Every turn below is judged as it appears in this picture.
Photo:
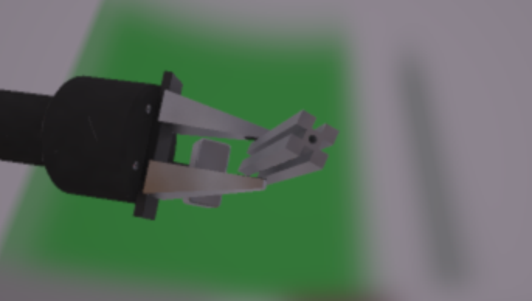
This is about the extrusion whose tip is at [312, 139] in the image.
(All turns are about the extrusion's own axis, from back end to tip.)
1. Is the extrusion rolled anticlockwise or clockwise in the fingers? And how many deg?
clockwise, 16°
